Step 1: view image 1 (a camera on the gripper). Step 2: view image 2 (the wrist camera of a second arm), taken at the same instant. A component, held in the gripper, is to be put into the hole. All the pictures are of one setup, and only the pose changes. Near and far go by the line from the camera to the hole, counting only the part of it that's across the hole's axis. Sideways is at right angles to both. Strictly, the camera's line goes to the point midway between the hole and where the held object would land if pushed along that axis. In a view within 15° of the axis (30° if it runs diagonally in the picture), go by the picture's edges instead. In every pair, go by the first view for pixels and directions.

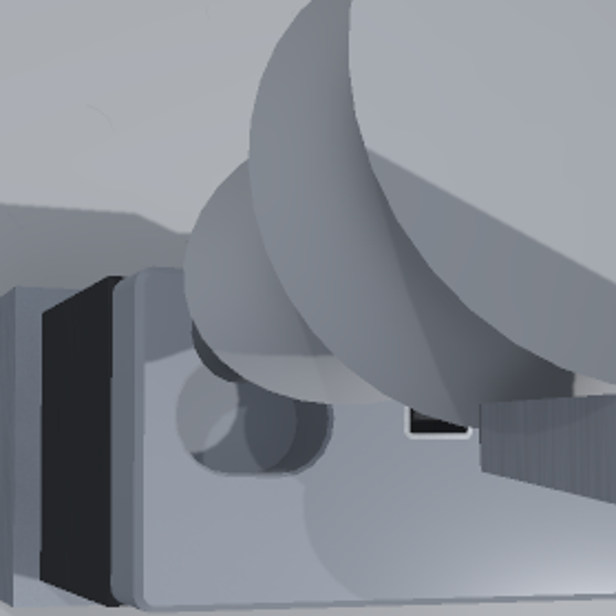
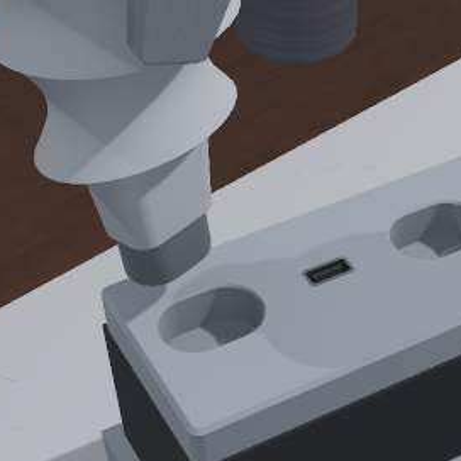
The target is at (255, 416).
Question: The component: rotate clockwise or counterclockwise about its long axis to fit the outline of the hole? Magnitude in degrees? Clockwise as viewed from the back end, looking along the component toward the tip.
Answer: clockwise, 20°

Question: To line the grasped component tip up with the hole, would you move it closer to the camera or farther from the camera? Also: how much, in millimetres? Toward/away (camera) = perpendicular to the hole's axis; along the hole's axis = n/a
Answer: farther, 1.5 mm

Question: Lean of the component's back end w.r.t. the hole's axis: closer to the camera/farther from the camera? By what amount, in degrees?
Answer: closer, 1°

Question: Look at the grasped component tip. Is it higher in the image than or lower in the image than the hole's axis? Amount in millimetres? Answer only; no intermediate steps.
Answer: higher, 15.1 mm

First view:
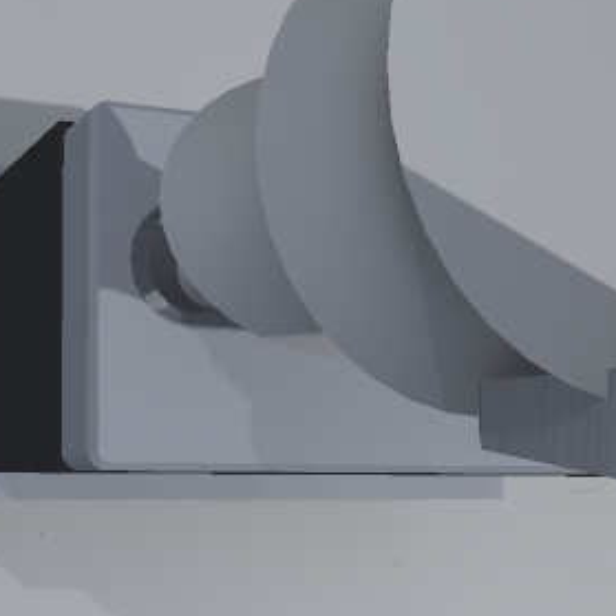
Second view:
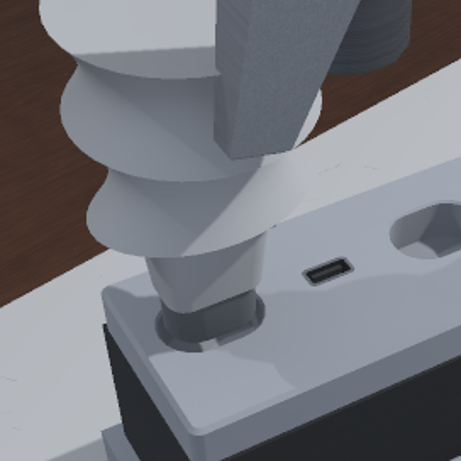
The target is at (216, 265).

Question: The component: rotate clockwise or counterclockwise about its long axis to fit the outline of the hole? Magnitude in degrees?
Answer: 0°

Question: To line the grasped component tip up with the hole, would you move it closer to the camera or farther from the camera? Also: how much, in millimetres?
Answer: farther, 0.4 mm

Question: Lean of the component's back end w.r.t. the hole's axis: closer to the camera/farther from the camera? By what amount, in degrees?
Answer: 0°

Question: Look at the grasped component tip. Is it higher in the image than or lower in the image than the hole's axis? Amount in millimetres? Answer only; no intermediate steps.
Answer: lower, 0.4 mm

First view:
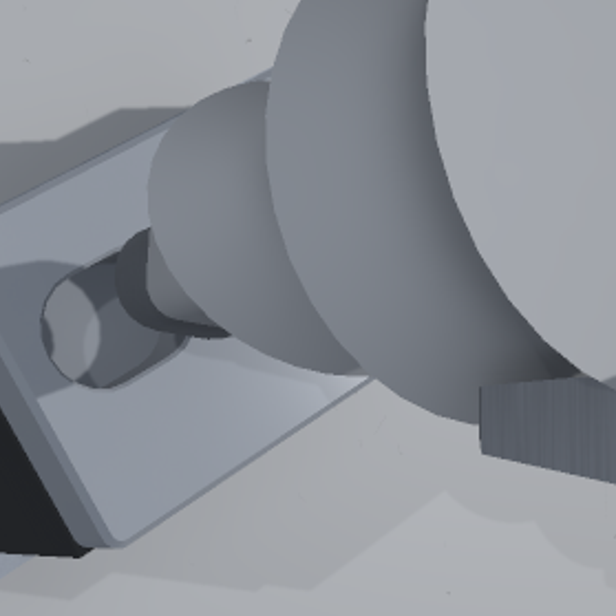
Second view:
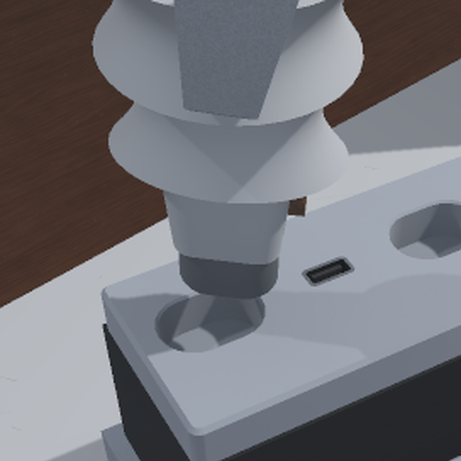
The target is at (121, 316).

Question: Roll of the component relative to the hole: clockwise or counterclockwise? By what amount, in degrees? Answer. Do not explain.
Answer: clockwise, 36°

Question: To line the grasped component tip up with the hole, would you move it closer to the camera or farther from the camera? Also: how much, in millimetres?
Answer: closer, 6.3 mm

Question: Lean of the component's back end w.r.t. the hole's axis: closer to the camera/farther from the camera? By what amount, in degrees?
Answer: farther, 2°

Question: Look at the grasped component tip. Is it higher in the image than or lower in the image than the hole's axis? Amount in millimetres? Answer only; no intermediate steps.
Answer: higher, 0.7 mm

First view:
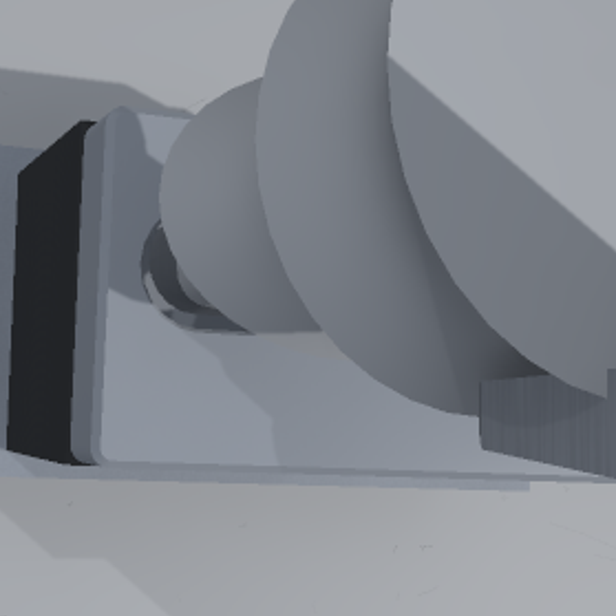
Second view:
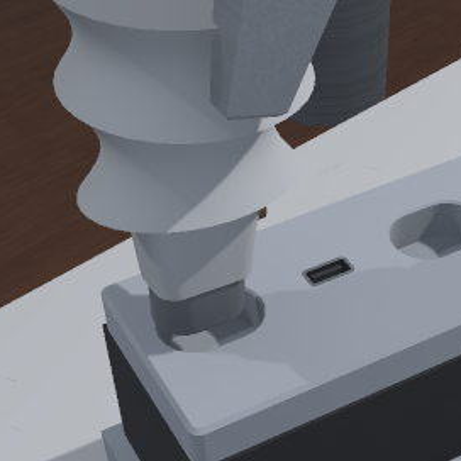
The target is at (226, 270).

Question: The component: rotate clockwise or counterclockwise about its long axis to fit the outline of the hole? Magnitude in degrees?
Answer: clockwise, 1°

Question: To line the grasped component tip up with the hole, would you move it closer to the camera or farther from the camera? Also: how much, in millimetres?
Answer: farther, 3.2 mm

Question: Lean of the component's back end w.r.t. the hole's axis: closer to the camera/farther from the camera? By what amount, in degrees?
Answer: farther, 5°

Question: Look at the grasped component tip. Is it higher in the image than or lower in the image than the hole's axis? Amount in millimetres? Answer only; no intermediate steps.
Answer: higher, 0.9 mm

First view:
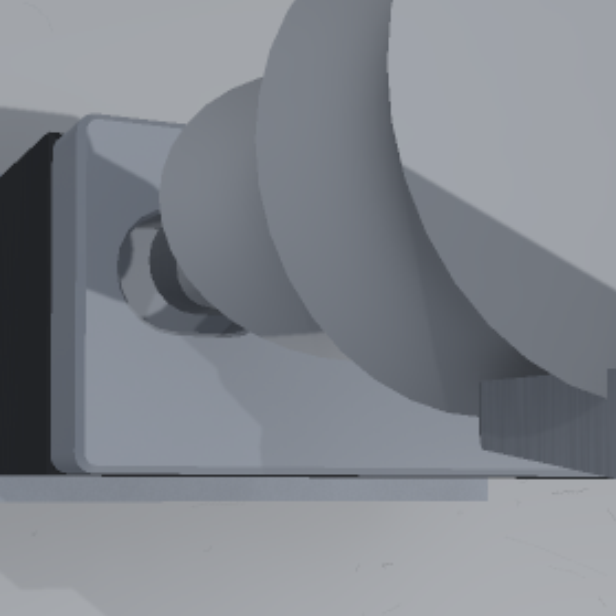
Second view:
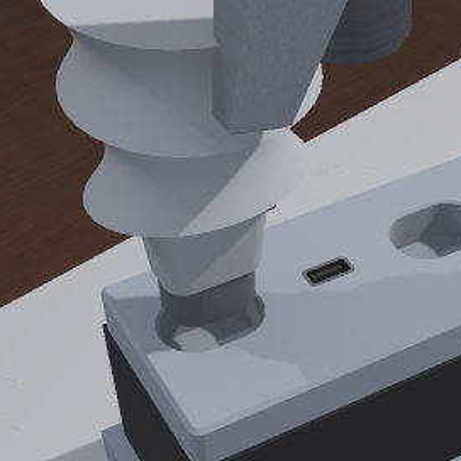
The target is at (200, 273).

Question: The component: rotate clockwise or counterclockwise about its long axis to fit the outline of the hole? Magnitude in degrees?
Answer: 0°

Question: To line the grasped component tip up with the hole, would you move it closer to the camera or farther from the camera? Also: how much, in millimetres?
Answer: 0.0 mm

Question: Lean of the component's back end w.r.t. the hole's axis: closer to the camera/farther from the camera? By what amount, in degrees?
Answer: 0°

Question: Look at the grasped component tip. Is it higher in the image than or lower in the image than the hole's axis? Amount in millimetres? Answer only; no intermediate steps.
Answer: 0.0 mm

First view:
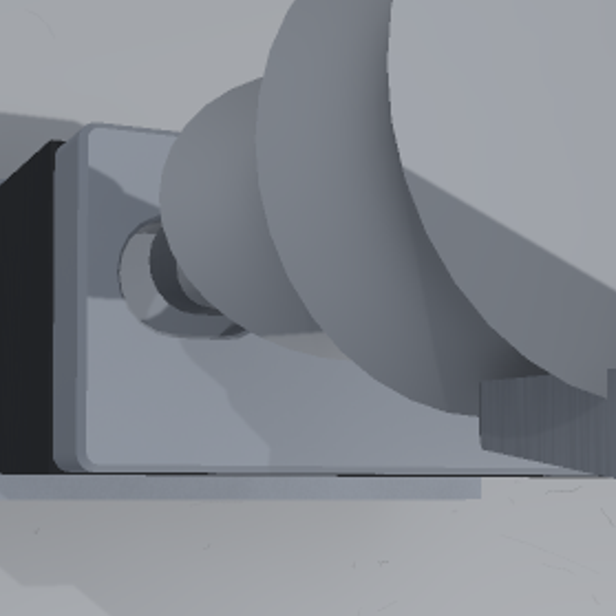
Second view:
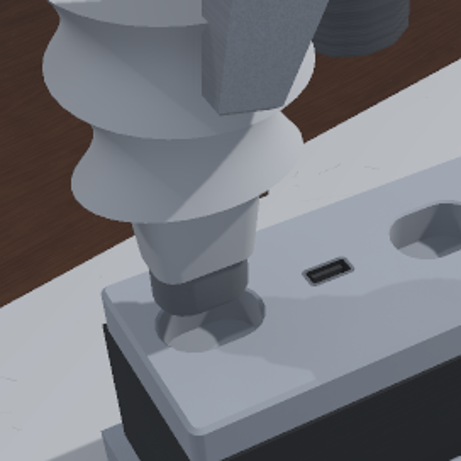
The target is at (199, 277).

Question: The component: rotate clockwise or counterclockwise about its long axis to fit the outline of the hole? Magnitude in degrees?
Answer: 0°

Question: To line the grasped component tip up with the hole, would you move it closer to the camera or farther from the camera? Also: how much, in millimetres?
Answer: farther, 2.0 mm

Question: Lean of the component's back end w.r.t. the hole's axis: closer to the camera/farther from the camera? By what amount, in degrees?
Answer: 0°
